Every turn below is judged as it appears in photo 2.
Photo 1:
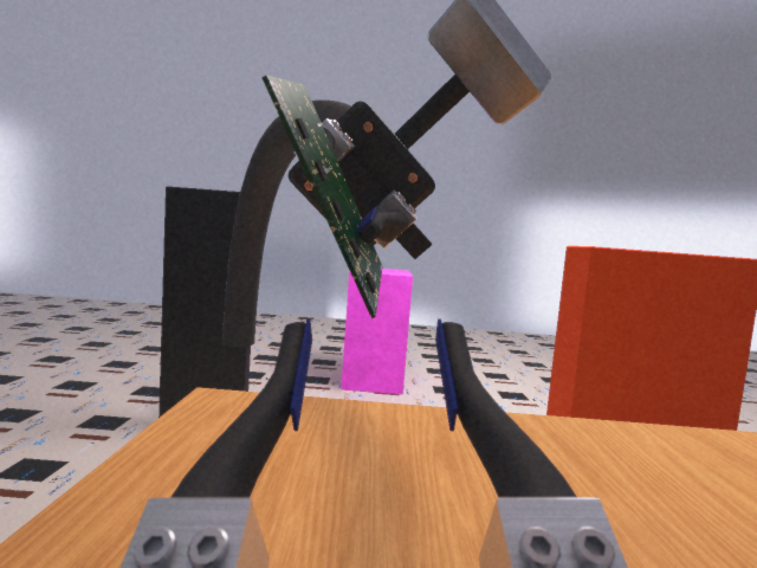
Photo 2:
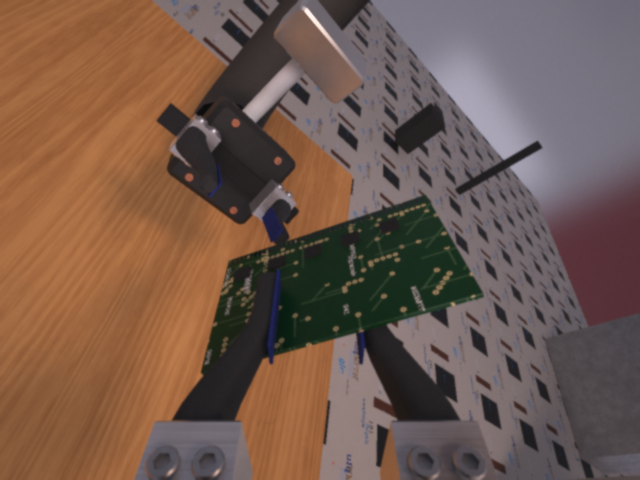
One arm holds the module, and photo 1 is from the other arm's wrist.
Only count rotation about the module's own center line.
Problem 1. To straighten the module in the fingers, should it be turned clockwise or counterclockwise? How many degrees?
clockwise, 21°
